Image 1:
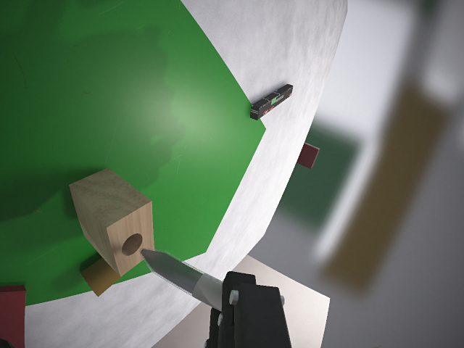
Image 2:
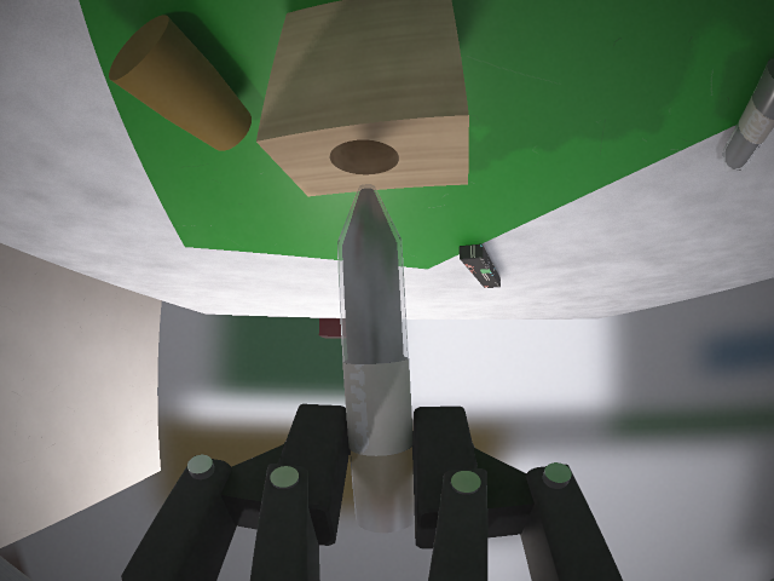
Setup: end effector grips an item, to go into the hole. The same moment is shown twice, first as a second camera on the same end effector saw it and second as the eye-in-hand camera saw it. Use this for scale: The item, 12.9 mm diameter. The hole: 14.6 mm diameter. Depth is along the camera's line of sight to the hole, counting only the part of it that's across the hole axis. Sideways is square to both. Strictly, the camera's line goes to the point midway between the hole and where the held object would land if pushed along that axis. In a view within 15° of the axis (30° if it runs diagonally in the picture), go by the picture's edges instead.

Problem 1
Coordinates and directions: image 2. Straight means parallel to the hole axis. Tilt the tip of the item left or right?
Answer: Right
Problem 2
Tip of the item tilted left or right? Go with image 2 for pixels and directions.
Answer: Left
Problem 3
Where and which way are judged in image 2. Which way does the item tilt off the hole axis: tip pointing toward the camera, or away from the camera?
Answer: Toward
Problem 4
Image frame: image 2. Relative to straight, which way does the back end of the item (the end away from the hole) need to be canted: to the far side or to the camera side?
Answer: Camera side
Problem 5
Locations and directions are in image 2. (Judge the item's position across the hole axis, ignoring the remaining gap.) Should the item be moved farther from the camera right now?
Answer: No
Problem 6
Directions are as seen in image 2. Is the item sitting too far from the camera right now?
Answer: Yes
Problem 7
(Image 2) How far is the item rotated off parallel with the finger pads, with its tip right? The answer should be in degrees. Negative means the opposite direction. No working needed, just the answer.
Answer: -3
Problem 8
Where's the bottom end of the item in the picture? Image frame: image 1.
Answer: (141, 250)
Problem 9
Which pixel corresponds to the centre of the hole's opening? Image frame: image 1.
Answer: (132, 244)
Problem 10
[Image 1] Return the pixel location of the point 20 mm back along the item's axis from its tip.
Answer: (172, 269)
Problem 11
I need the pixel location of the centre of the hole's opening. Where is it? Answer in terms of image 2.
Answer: (364, 158)
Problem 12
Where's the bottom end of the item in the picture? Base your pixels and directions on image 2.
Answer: (366, 186)
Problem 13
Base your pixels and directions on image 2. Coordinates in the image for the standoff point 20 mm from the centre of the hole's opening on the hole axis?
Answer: (361, 249)
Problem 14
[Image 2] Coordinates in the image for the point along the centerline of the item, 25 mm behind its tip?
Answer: (373, 309)
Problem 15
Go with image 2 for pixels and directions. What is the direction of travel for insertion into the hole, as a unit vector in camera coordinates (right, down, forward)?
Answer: [0.01, -0.98, 0.18]
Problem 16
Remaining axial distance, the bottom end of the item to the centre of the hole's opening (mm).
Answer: 6.3 mm
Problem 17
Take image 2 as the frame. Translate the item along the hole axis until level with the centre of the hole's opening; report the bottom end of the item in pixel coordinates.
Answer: (367, 160)
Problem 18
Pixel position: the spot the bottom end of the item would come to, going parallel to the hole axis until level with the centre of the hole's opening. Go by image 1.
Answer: (133, 243)
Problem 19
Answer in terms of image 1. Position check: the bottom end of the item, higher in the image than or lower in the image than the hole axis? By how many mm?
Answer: Higher, 1.1 mm
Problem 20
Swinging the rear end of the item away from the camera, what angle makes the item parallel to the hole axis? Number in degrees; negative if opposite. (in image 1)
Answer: 0
